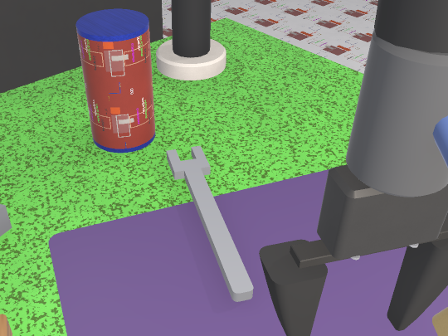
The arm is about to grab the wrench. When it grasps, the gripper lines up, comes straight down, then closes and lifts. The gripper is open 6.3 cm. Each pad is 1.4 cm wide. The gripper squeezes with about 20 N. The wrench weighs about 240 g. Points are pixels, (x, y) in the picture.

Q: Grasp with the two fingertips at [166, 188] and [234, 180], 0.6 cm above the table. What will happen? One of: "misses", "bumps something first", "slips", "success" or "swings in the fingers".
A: success
